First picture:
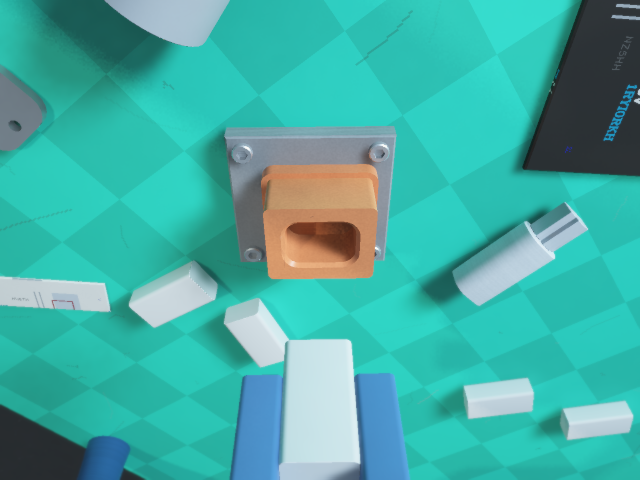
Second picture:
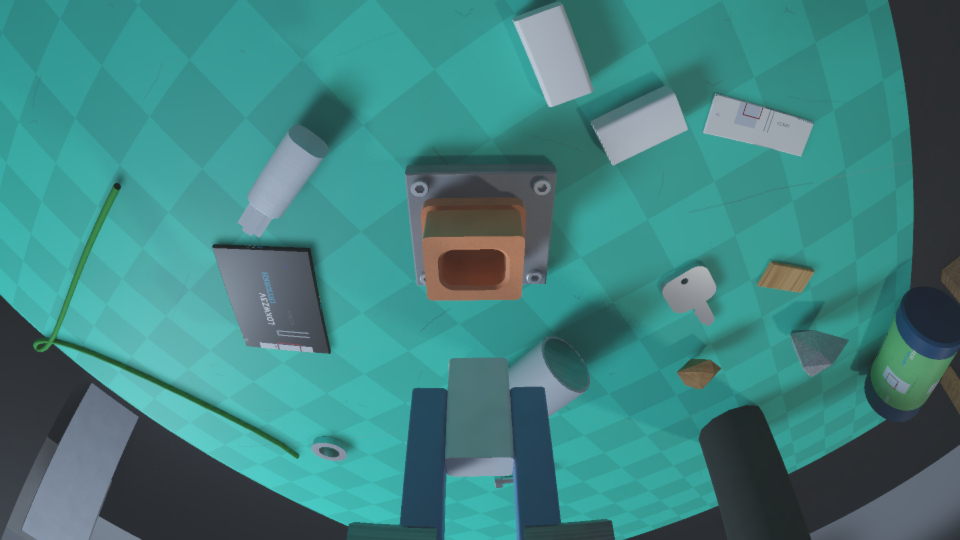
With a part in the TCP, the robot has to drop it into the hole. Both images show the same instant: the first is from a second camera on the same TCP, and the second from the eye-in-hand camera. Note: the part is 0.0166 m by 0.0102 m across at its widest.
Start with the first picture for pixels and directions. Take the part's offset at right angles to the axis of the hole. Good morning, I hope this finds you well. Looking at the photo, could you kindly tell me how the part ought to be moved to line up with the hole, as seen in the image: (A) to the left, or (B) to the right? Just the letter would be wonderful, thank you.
B

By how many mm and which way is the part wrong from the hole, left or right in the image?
1.2 mm left

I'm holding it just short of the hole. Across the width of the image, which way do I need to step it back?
To the right.

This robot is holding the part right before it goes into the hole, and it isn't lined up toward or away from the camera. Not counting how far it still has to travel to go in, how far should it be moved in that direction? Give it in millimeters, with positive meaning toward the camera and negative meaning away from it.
-1.0 mm
